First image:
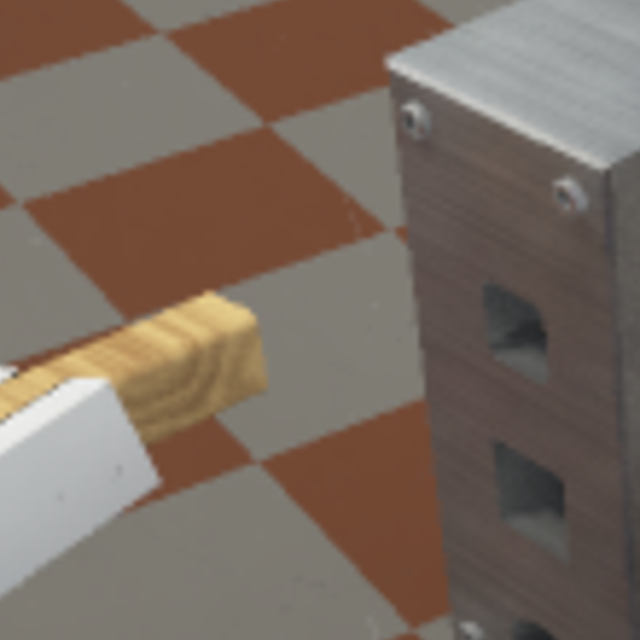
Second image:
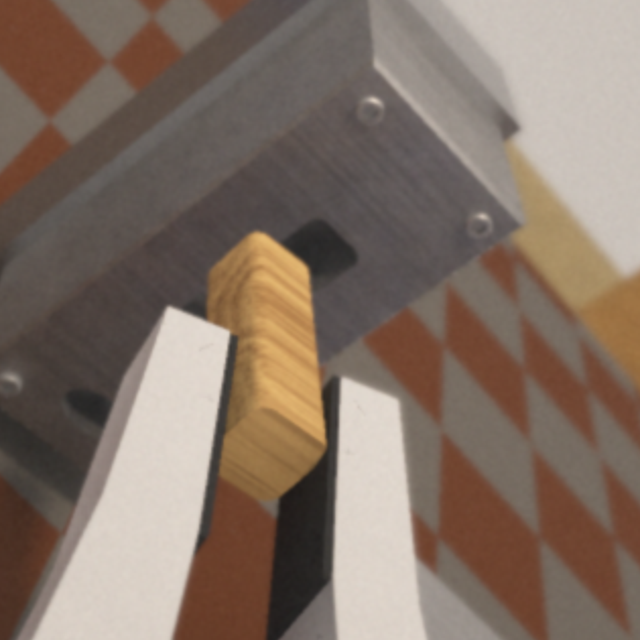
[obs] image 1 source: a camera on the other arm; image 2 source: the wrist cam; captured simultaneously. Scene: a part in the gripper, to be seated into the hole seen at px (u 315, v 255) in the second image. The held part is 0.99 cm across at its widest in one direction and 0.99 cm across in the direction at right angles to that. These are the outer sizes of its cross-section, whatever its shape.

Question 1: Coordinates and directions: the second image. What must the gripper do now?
Swing the part's rear end 4° to the left, pivoting on its leading end. Twist it 5° clockwise, as seen from its rear end. Shift the part 7.7 mm to the right and 14.6 mm further from the camera. Then push it straight in.
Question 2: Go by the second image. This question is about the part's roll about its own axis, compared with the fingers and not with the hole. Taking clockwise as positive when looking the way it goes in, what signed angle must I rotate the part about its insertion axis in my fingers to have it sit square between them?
-17°
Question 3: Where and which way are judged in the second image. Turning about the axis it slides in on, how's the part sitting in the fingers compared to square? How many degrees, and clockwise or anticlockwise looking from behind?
17 degrees clockwise
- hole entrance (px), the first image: (515, 332)
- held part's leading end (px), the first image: (235, 342)
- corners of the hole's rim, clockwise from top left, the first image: (481, 275), (543, 309), (550, 389), (488, 354)
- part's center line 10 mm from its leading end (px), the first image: (160, 376)
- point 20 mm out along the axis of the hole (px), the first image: (376, 406)
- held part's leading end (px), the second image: (258, 275)
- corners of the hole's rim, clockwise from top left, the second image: (265, 253), (318, 213), (364, 258), (311, 296)
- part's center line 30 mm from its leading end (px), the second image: (264, 437)
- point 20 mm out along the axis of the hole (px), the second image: (315, 337)
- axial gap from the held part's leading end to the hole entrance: 26.4 mm
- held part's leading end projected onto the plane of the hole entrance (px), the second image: (266, 171)
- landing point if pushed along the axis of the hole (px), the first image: (422, 250)
